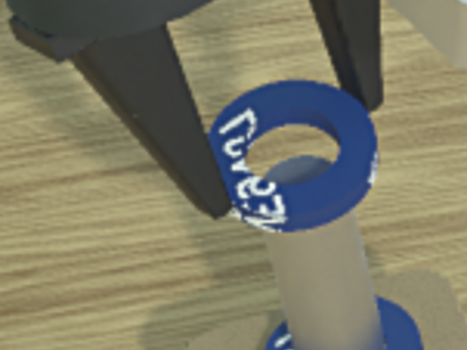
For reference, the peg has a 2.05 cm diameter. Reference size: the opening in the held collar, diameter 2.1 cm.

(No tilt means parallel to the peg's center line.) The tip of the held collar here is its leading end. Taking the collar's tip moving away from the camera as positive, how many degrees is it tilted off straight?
9.8°
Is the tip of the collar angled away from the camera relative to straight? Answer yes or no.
yes
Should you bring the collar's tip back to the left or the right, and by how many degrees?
The right, 3.7°
